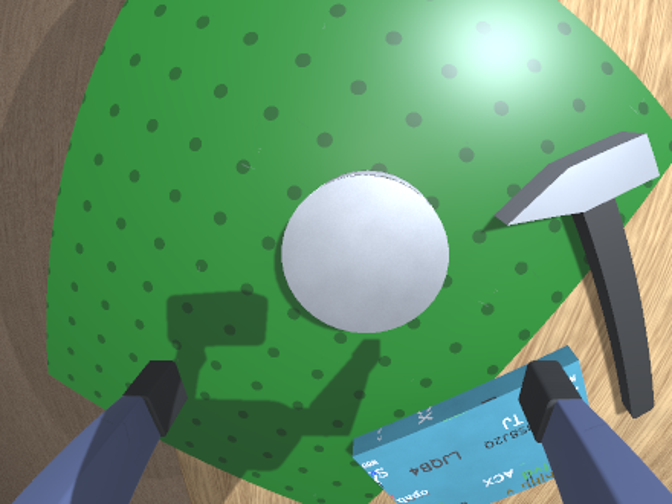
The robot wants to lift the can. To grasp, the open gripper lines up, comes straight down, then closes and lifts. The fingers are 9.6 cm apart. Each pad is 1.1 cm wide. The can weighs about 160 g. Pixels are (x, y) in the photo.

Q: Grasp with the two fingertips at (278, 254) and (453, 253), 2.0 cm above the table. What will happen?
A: It's held firmly, and lifts cleanly.
